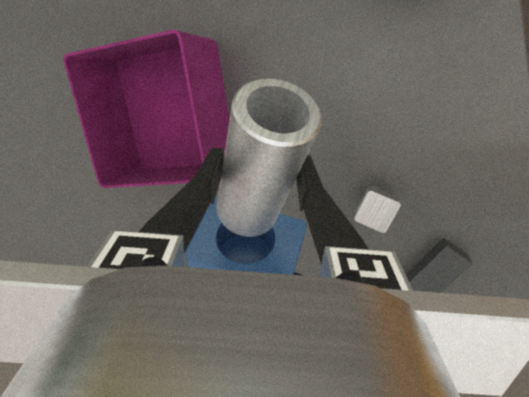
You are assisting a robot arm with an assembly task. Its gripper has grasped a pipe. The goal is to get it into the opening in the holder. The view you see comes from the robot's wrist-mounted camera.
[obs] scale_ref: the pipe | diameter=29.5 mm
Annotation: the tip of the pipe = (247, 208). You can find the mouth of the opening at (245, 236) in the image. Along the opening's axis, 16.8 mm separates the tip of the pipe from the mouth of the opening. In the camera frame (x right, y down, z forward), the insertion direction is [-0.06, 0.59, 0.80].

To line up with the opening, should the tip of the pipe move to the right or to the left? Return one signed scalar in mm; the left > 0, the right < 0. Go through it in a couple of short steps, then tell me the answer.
Tip at (247, 208), opening at (245, 236)
Gap along the axis ≈ 16.8 mm
Pushed straight in, it lands at (247, 226)
Its miss has a component of 1.0 px to the right
Scale that way ≈ 1.96 px/mm
Offset = 1.0 / 1.96 = 0.5 mm
Final answer: 0.5
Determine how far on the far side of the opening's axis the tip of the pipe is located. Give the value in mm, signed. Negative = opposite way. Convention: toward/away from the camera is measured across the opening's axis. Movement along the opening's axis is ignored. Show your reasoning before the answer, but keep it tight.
Tip at (247, 208), opening at (245, 236)
Gap along the axis ≈ 16.8 mm
Pushed straight in, it lands at (247, 226)
Its miss has a component of 10.0 px further from the camera
Scale that way ≈ 1.69 px/mm
Offset = 10.0 / 1.69 = 5.9 mm
Final answer: 5.9
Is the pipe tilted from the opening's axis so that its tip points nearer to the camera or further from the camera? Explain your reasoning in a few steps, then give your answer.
If it were straight, the pipe would be seen about 35° from end-on
It's seen about 31° from end-on
Its rear end leans 35 - 31 = 4° nearer to the camera, so its tip points further from the camera
Final answer: Further
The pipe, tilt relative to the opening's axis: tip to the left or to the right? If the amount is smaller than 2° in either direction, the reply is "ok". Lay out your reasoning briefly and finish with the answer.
Tip at (247, 208)
50 mm back along its center line: (268, 139)
If it were straight, that would be at (250, 129)
The difference has a component of 18.9 px to the right
At about 2.79 px/mm, that's 18.9 / 2.79 = 6.8 mm
Its rear end leans asin(6.8 / 50) = 8° that way, so its tip points to the left
Final answer: Left
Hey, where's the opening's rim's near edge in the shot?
(245, 264)
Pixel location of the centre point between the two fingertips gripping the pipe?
(260, 161)
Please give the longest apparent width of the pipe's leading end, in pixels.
62 px
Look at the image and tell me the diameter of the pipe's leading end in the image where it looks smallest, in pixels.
53 px
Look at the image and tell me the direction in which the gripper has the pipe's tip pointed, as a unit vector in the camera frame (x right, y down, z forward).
[-0.19, 0.51, 0.84]
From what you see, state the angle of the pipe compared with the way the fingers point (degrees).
63°
